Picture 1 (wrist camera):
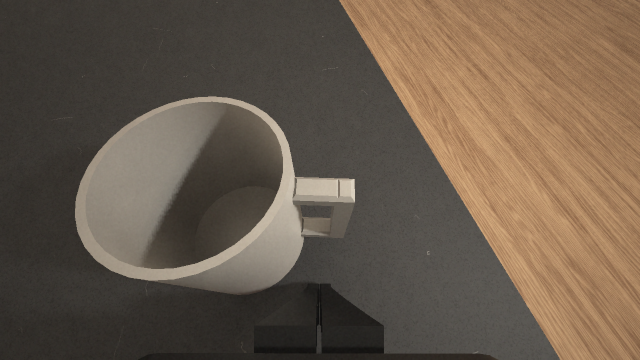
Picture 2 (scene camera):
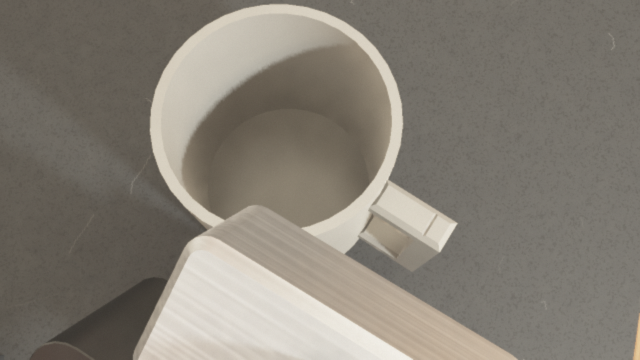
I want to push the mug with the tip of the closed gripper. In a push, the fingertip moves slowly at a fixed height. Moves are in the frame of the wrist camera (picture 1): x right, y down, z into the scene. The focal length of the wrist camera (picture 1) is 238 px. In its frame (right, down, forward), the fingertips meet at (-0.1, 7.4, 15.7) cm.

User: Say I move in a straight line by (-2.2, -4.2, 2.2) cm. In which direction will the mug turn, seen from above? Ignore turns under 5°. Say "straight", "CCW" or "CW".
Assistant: CCW
